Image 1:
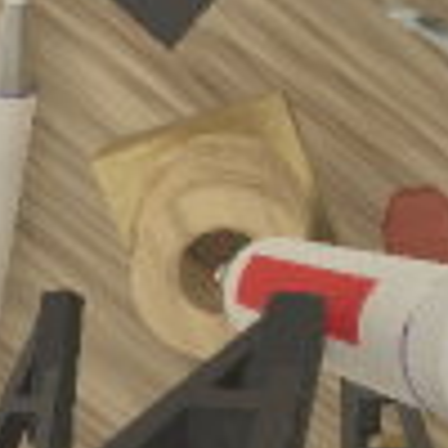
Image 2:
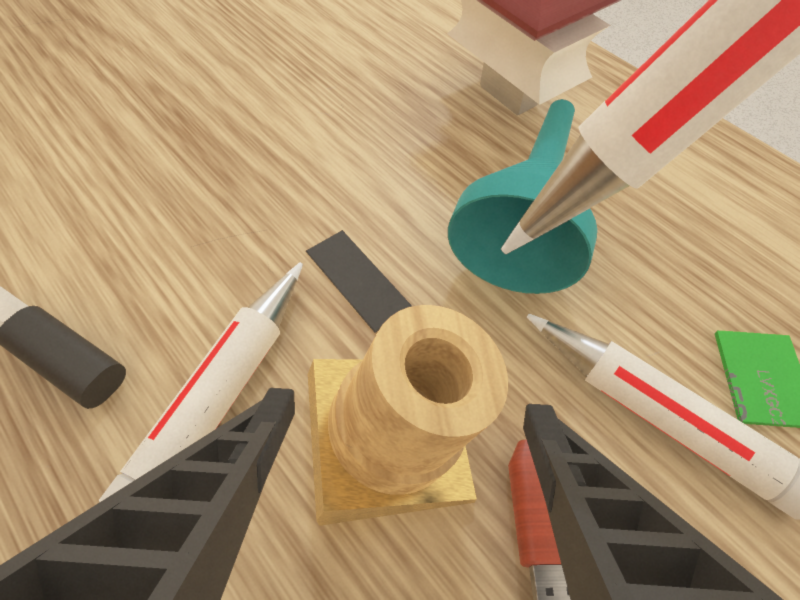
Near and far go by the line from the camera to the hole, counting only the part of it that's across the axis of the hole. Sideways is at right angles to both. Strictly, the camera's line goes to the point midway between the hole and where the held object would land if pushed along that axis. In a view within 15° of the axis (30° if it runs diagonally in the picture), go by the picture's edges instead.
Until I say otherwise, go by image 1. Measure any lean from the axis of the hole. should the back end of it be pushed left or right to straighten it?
left

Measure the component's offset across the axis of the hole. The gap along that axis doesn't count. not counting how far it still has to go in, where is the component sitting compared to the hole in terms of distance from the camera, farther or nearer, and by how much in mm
nearer, 10.8 mm

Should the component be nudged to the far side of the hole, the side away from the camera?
Yes

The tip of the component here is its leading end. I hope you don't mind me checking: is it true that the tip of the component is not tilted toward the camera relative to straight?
Yes

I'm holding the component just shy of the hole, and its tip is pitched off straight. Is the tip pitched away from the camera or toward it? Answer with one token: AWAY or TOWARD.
AWAY

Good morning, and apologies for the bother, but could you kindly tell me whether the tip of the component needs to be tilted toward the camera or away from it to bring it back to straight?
Toward
